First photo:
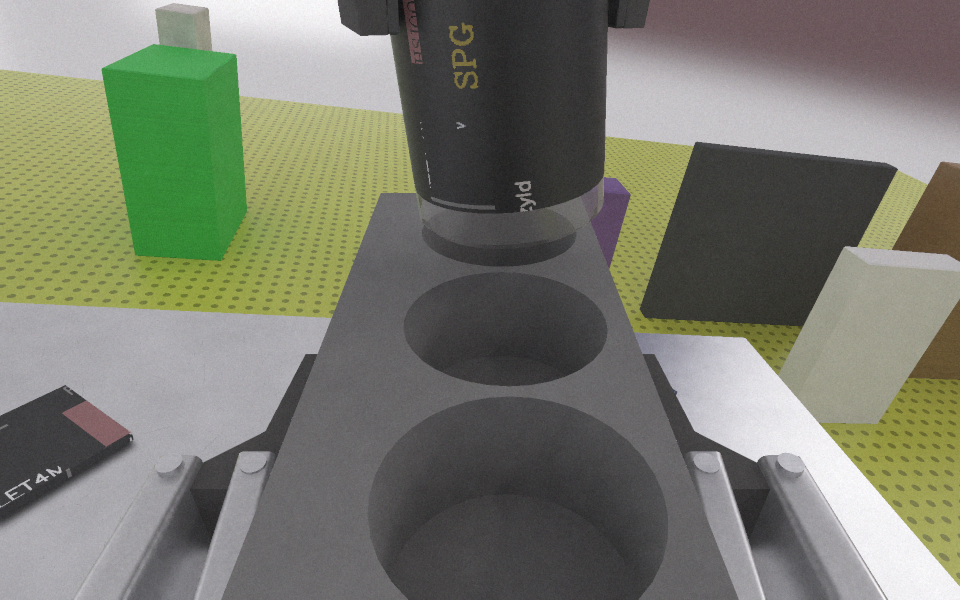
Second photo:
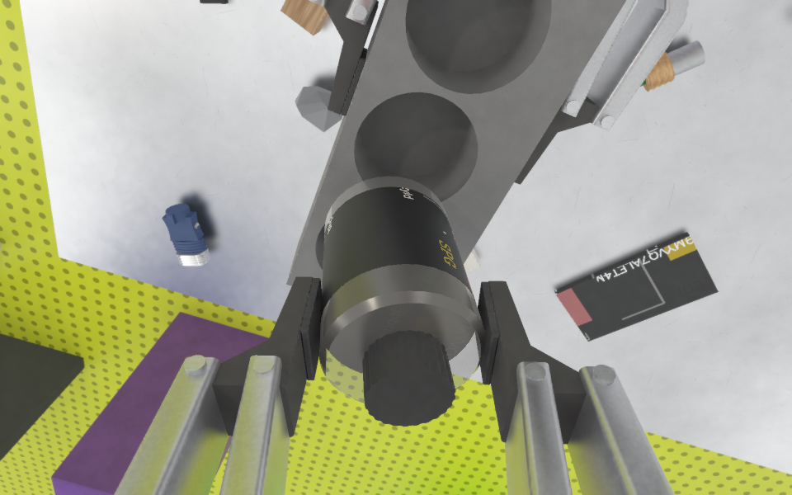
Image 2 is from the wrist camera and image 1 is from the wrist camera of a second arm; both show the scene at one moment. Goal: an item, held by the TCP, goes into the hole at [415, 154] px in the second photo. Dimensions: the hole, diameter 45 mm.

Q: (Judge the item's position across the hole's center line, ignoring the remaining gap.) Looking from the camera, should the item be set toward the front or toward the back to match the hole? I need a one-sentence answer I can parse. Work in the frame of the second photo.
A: It should be set toward the front.
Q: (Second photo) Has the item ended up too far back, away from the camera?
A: Yes
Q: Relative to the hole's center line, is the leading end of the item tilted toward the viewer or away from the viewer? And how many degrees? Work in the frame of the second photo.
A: Toward, 1°
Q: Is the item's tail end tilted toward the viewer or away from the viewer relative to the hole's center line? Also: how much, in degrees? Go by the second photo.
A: Away, 1°
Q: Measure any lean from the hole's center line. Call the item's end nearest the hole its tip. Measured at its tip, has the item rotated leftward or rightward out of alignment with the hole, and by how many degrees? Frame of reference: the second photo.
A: Leftward, 5°
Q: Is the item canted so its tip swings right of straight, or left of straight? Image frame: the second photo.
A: Left
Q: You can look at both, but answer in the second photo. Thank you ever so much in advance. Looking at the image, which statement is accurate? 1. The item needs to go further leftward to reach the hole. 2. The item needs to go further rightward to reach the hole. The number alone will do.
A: 2
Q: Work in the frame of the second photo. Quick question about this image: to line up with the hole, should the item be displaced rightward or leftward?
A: It should be displaced rightward.
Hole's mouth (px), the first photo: (505, 320)
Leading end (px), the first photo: (510, 209)
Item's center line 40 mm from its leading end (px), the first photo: (498, 30)
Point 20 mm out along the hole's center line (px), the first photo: (507, 239)
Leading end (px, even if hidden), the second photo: (386, 228)
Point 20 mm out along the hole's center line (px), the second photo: (417, 179)
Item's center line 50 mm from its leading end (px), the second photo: (400, 328)
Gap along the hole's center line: 16.6 mm
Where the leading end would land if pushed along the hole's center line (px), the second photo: (386, 204)
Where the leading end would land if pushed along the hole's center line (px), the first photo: (509, 269)
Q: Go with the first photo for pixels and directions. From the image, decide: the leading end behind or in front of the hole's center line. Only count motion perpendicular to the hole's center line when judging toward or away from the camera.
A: Behind
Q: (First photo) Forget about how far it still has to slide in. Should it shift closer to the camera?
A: Yes
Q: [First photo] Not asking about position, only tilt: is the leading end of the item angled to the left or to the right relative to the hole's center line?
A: Right
